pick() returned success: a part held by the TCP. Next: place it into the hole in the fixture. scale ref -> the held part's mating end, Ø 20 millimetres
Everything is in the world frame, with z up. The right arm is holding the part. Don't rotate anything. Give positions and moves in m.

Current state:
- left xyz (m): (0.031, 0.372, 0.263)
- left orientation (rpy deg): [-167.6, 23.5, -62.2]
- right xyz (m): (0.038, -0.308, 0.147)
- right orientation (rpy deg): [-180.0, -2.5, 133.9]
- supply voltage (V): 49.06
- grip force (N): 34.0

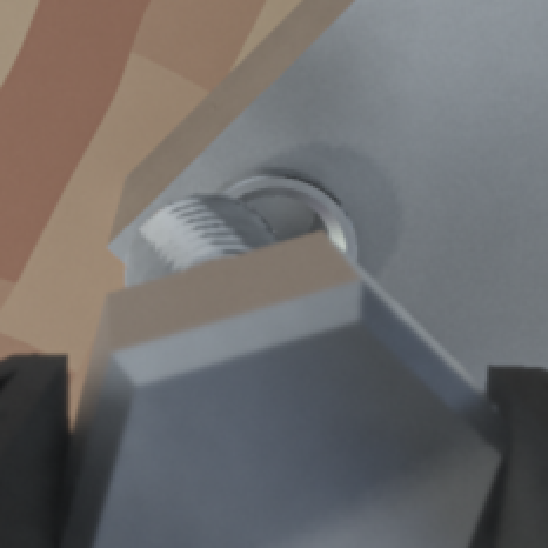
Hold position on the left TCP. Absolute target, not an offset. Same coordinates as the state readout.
(0.031, 0.372, 0.263)
